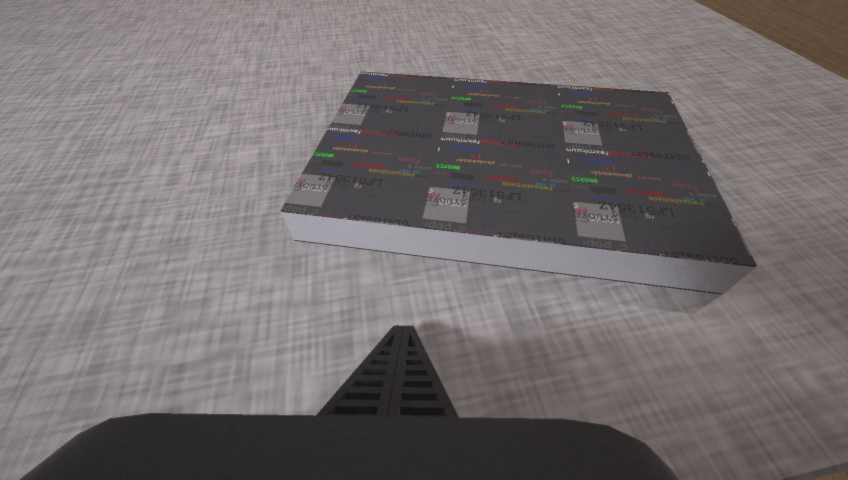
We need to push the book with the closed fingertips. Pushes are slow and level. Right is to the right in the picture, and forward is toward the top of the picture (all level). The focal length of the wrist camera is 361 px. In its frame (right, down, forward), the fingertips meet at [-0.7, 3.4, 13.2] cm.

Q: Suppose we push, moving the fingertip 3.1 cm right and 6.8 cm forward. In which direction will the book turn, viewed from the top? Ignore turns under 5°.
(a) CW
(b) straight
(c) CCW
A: b

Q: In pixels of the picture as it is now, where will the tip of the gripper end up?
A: [473, 201]

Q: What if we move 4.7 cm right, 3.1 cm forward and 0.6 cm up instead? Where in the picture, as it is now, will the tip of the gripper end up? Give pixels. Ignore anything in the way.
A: [521, 255]

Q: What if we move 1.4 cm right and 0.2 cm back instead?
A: [442, 338]

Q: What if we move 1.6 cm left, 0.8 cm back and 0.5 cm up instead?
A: [355, 348]

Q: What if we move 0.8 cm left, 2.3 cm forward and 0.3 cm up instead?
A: [385, 275]
